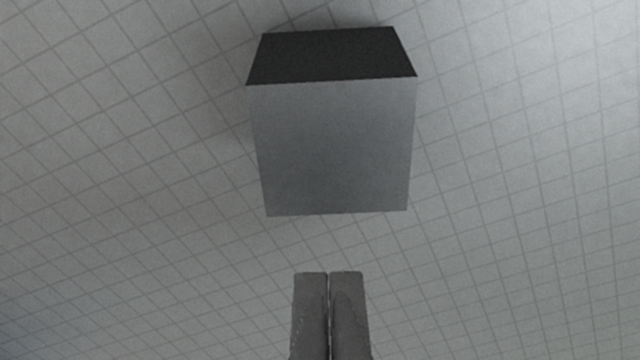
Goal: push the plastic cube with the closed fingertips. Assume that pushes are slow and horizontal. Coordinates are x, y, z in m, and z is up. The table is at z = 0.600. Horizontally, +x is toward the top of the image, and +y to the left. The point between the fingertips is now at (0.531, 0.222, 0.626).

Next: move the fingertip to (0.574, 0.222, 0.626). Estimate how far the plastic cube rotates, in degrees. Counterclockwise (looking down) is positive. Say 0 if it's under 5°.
0

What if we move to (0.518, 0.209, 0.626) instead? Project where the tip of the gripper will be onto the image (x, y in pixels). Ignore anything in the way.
(371, 315)

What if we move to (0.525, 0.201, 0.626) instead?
(400, 301)

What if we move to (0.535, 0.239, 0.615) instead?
(271, 251)
